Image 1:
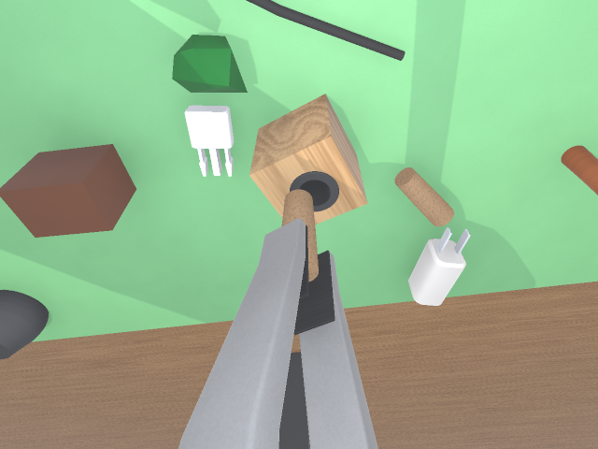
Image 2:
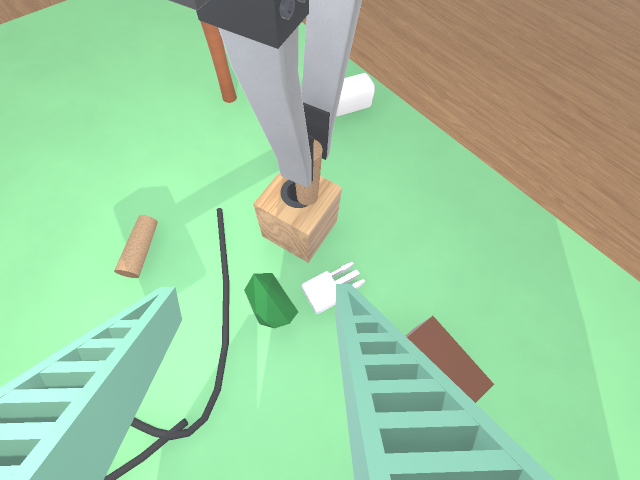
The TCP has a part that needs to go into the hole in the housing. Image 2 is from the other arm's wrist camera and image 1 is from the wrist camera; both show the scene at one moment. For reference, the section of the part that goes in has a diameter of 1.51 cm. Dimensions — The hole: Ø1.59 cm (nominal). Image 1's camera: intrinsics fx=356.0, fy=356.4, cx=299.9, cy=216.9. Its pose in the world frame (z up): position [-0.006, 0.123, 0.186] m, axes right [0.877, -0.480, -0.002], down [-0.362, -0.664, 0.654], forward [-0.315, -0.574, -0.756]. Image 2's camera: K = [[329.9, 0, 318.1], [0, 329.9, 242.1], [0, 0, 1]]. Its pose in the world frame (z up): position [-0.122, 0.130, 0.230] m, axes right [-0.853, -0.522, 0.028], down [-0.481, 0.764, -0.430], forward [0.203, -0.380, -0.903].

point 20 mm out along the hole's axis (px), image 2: (297,172)
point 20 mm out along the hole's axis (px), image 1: (315,220)
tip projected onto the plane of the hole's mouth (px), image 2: (307,198)
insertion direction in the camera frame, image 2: [-0.03, 0.43, 0.90]
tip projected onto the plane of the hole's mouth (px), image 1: (298,197)
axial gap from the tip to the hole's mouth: 3 mm
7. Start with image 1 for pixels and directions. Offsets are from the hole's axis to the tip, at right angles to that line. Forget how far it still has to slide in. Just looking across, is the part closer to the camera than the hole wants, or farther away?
farther away
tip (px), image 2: (307,196)
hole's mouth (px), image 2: (298,191)
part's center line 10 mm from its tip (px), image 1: (298,214)
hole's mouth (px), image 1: (314,193)
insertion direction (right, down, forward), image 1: [0.00, -0.65, 0.76]
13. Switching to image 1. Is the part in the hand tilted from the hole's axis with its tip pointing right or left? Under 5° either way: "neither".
neither
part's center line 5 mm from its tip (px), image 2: (307,191)
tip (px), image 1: (298,200)
